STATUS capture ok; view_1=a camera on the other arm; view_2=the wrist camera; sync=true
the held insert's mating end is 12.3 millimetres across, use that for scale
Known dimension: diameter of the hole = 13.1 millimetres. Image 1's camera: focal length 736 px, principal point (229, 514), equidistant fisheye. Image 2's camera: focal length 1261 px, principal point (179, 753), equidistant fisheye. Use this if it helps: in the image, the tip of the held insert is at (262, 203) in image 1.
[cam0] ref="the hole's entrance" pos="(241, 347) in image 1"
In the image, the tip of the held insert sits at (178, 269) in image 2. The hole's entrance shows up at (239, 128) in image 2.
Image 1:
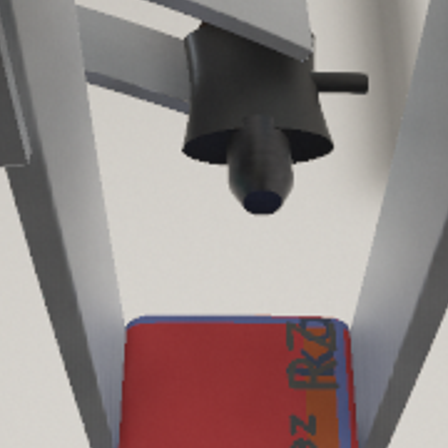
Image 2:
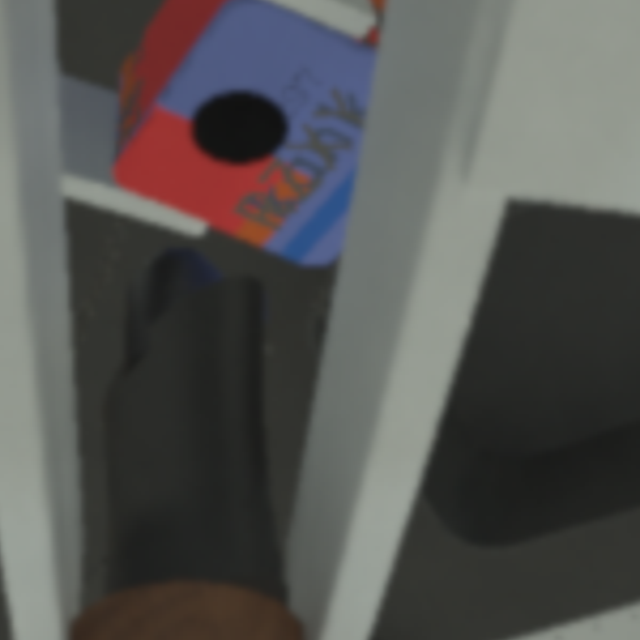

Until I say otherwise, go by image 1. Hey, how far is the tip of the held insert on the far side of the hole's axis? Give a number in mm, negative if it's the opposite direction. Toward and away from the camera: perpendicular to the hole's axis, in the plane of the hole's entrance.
-6
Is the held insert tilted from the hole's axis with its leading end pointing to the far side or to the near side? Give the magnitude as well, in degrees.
Near side, 1°
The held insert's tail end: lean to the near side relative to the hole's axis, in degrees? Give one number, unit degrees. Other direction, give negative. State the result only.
-1
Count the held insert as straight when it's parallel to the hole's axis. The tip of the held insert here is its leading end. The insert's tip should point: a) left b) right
a
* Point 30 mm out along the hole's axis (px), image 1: (240, 213)
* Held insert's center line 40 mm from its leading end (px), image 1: (252, 69)
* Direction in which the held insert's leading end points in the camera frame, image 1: [0.03, 0.96, -0.29]
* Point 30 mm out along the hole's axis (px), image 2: (244, 285)
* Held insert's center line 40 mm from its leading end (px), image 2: (183, 548)
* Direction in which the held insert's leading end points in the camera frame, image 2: [-0.01, -0.91, 0.42]
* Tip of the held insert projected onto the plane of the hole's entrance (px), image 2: (181, 129)
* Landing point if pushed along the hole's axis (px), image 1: (266, 328)
